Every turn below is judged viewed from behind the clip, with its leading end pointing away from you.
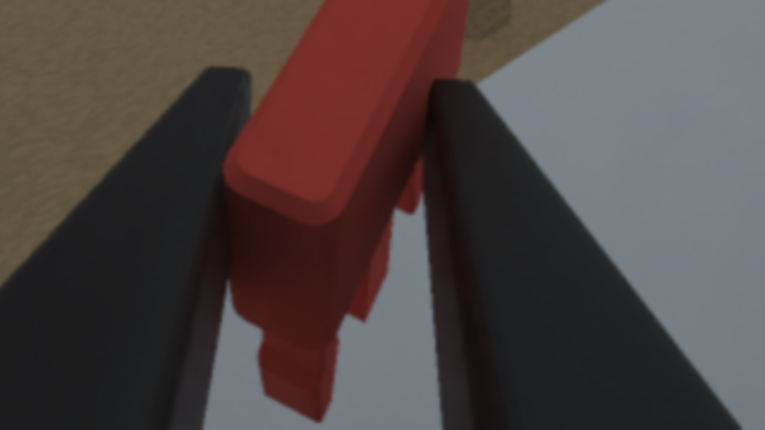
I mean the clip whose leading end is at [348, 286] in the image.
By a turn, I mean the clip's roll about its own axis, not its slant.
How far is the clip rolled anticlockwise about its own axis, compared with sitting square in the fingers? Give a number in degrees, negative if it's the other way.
-22.9

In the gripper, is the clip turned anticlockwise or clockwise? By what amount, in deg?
clockwise, 22.9°
